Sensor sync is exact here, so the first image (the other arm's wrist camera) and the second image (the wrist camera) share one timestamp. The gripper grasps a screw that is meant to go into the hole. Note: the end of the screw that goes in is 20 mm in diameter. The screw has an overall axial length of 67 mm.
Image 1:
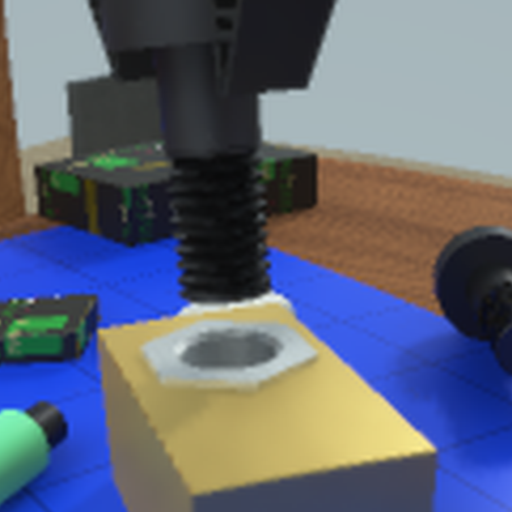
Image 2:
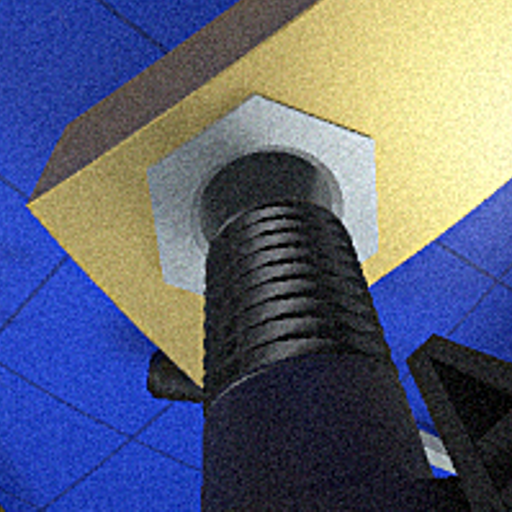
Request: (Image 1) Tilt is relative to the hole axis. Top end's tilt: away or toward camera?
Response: away
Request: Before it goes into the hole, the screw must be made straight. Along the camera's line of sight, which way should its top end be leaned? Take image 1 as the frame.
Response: Toward the camera
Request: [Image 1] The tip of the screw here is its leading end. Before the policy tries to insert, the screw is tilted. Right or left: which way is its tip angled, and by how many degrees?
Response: Right, 2 degrees
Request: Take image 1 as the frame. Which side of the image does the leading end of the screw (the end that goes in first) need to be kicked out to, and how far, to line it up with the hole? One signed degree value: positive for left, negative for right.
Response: 2°
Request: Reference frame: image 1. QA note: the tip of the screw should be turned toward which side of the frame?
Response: Left
